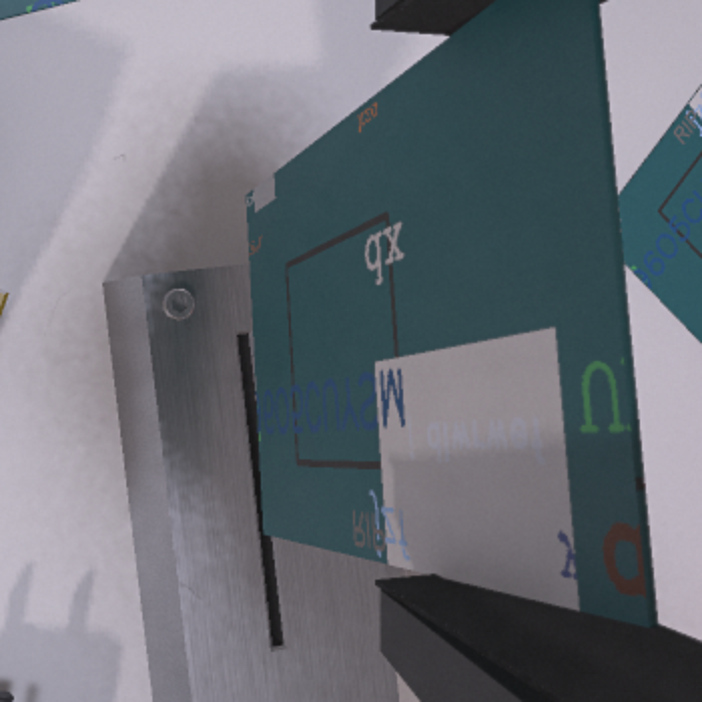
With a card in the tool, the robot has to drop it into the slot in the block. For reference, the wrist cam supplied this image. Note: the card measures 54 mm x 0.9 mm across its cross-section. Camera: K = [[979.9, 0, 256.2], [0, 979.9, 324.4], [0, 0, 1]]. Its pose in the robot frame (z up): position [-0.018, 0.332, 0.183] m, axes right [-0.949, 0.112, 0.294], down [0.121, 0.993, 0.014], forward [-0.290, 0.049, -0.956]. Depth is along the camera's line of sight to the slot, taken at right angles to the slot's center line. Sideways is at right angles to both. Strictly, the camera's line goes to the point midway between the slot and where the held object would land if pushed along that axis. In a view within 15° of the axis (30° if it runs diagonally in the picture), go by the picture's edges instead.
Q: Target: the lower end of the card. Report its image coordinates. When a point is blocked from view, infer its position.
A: (256, 361)

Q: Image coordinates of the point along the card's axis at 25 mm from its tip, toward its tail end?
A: (316, 345)

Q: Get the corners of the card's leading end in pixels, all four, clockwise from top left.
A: (245, 203), (251, 203), (268, 524), (262, 525)

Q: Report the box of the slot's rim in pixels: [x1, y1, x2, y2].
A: [237, 334, 284, 647]

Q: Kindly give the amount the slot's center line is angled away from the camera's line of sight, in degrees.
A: 20

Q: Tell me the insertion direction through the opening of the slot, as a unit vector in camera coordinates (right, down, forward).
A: [-0.29, -0.01, 0.96]

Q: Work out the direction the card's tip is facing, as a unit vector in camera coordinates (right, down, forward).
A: [-0.33, 0.12, 0.94]

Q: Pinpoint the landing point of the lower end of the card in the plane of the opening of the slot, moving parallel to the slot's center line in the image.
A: (234, 357)

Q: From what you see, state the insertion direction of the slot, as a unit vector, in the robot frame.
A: [0.00, 0.00, -1.00]

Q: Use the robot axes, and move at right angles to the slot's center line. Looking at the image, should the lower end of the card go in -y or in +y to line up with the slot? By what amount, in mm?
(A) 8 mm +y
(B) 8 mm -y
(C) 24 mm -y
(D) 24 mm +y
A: D

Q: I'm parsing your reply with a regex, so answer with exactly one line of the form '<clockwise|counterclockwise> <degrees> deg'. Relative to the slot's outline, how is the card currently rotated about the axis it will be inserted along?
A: clockwise 6 deg

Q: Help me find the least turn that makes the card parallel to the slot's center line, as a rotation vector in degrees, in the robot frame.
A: [-7, 3, 0]

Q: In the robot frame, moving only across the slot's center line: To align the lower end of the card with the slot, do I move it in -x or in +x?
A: -x

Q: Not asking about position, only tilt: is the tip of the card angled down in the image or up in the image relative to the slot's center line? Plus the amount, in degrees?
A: 8° down

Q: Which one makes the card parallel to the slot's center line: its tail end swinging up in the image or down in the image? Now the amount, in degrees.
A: 8° down

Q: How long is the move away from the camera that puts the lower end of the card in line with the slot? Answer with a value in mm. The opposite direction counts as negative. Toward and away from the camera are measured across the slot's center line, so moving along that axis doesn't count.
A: 13

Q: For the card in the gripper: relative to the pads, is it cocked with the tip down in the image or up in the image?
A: down
